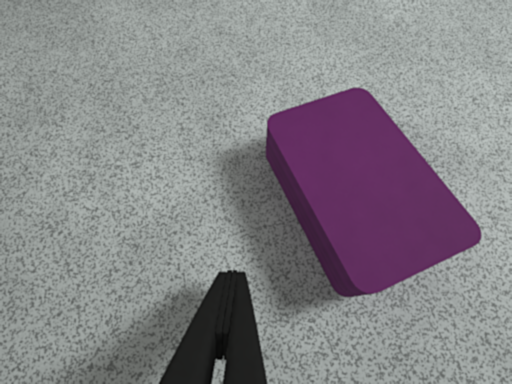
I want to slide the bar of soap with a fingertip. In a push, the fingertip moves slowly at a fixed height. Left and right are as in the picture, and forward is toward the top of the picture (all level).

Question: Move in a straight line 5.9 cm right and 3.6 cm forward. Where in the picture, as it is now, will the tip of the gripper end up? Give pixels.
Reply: (358, 202)

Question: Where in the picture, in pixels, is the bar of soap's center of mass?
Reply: (352, 184)

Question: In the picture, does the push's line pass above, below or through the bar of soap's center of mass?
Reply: Below it

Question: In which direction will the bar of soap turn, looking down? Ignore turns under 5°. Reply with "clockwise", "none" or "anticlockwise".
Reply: anticlockwise

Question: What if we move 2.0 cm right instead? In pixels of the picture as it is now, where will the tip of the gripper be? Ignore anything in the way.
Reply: (278, 280)

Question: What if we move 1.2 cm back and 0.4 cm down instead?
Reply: (232, 311)

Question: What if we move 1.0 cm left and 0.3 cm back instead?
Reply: (208, 288)

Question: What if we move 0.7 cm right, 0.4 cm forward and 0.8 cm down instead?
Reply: (249, 274)

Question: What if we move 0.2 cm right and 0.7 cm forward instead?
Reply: (237, 264)
